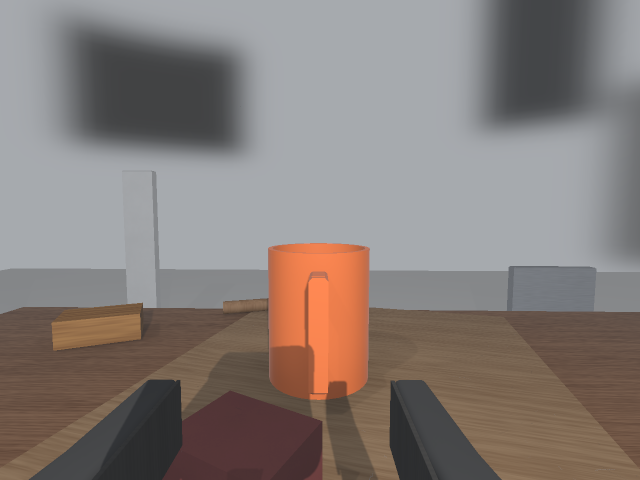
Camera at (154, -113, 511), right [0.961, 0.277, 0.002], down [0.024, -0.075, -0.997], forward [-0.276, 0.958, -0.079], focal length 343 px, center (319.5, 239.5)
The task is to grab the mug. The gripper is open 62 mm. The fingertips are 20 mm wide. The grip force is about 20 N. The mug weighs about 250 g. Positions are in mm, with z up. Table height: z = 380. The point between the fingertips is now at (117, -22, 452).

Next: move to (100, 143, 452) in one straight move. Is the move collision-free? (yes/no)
no

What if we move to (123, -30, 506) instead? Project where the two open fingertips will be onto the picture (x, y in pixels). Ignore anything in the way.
(173, 232) and (413, 233)

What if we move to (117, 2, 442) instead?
(225, 402) and (394, 403)
